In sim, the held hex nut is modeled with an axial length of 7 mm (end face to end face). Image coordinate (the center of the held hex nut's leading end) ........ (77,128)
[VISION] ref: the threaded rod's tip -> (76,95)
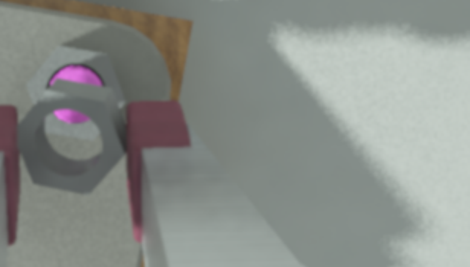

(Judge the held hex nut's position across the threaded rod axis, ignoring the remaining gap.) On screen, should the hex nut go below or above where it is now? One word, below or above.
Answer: above

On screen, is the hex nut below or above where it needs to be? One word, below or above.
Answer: below

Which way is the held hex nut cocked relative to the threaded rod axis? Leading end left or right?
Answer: right

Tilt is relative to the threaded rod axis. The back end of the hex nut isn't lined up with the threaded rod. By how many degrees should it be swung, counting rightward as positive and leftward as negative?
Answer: +11°

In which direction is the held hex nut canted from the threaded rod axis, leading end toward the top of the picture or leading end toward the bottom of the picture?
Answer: up
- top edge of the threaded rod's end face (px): (76,68)
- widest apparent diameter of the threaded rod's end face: 55 px
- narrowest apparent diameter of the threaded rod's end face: 54 px
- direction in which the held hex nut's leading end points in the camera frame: [0.19, -0.29, 0.94]

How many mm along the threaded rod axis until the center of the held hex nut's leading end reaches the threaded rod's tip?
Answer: Hard to tell from nearly end-on: probably 3 to 20 mm. A side view would help.
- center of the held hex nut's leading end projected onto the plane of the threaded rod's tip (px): (77,122)
